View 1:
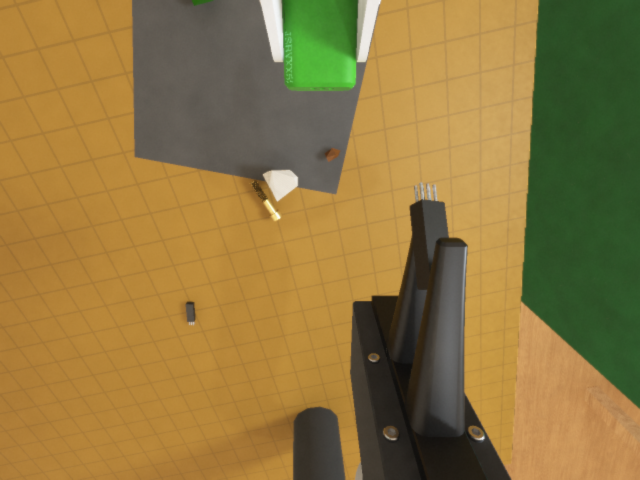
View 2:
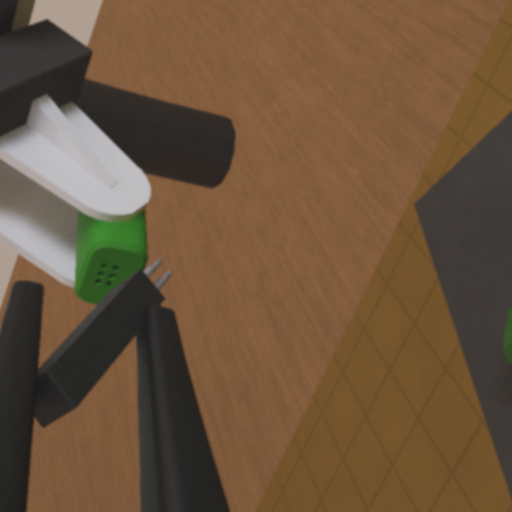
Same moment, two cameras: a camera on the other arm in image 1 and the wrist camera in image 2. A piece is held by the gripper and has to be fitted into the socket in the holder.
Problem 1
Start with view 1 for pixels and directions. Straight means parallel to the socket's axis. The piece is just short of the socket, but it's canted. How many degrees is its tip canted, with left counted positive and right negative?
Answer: +7°
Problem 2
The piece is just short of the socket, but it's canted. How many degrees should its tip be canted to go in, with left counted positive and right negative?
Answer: -7°
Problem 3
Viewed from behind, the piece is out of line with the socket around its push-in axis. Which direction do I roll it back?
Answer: Counterclockwise
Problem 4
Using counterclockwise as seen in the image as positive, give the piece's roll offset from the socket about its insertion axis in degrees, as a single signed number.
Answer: -22
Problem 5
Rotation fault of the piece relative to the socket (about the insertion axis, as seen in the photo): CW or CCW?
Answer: CW
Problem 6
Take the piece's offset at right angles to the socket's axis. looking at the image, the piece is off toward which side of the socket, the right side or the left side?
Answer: the right side
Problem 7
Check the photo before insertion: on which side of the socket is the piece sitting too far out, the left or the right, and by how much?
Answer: The right, 32.0 mm
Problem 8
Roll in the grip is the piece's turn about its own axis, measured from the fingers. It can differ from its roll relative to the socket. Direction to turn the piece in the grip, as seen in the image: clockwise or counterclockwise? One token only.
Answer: counterclockwise
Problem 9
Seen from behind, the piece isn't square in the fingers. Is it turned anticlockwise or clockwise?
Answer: clockwise
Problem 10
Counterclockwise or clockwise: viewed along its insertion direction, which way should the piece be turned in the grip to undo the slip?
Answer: It should be turned counterclockwise in the grip.
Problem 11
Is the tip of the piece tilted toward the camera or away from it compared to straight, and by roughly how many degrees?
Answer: Away from the camera, 32°
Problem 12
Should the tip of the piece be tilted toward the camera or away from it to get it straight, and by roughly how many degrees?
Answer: Toward the camera, 32°
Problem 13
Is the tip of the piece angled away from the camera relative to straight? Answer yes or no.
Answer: yes
